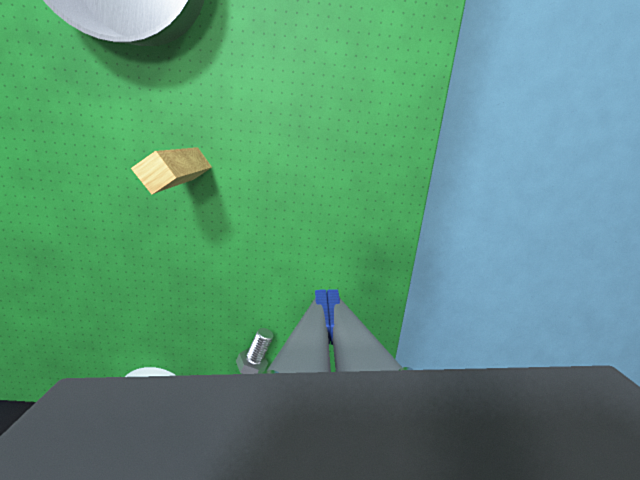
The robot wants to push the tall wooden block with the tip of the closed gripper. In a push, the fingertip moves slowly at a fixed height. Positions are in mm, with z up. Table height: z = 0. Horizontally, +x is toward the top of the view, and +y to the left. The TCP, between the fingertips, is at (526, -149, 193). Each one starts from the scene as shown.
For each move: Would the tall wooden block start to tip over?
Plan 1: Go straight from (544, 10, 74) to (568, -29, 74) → Yes
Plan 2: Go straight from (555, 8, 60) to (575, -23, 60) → Yes
